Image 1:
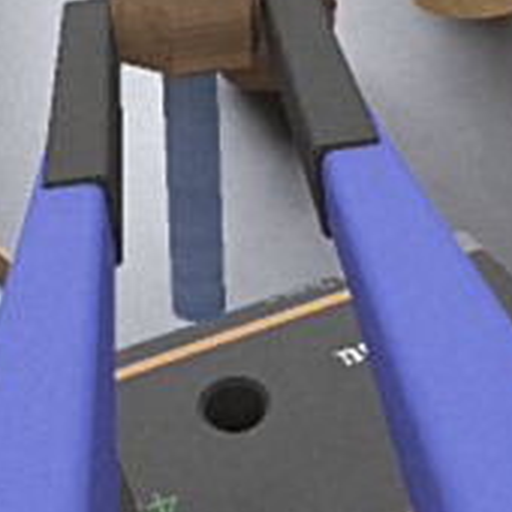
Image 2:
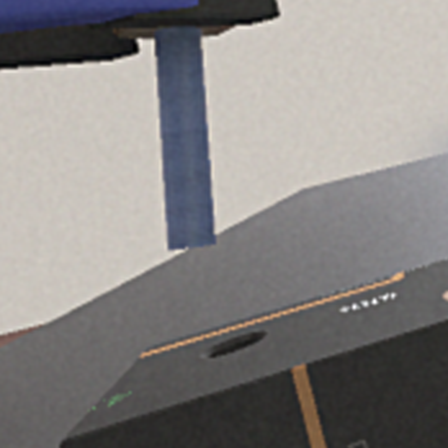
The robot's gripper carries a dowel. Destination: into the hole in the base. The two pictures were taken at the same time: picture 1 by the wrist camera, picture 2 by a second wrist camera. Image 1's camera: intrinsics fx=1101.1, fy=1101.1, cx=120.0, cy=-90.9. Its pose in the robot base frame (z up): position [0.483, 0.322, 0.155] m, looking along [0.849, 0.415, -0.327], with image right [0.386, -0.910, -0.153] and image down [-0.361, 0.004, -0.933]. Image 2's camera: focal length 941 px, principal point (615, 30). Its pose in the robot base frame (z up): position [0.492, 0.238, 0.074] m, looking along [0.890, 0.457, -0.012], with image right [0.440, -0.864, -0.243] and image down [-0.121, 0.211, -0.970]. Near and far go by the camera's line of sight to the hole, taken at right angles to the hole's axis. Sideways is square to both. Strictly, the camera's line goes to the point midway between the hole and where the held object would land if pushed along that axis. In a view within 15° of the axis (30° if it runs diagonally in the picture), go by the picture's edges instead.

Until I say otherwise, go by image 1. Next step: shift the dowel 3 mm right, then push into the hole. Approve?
No. Tilt the dowel's back end 6° left and 9° towards the camera, pivoting on its tip. Then make that move, and push it straight in.
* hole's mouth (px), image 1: (234, 404)
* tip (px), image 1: (198, 308)
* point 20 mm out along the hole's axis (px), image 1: (216, 286)
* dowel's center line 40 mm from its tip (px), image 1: (187, 21)
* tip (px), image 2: (191, 247)
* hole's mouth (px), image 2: (234, 344)
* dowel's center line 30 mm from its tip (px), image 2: (179, 65)
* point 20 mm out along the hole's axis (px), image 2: (203, 225)
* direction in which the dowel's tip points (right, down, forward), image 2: [0.13, 0.98, -0.14]
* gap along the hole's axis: 17 mm
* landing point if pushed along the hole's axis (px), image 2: (217, 348)
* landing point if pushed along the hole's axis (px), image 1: (214, 407)
